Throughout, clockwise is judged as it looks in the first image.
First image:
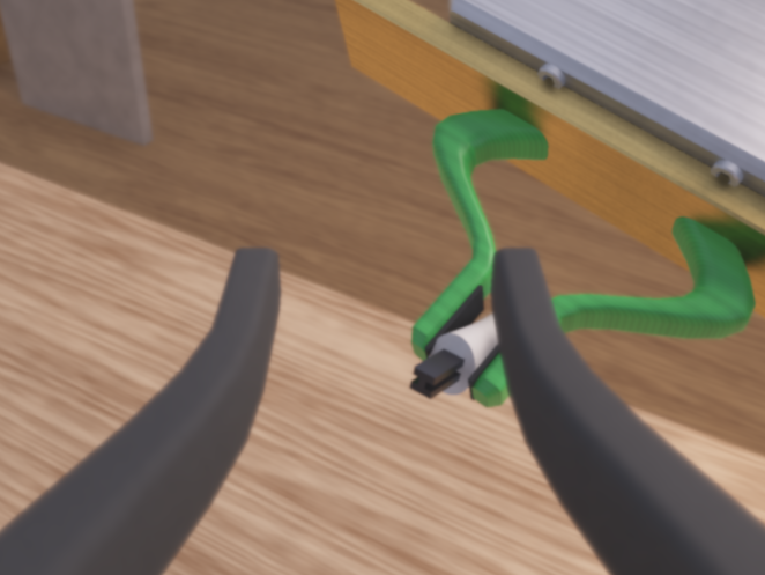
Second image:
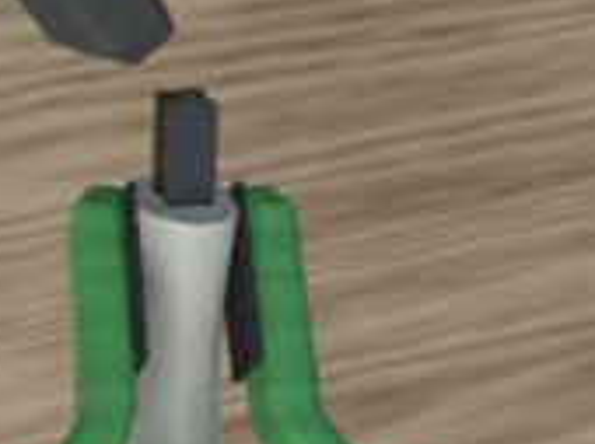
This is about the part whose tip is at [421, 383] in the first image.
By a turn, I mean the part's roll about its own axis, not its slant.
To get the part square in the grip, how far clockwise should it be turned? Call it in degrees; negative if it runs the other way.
10.1

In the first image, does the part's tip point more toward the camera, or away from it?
toward

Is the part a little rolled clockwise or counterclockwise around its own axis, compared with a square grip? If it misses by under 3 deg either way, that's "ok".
counterclockwise
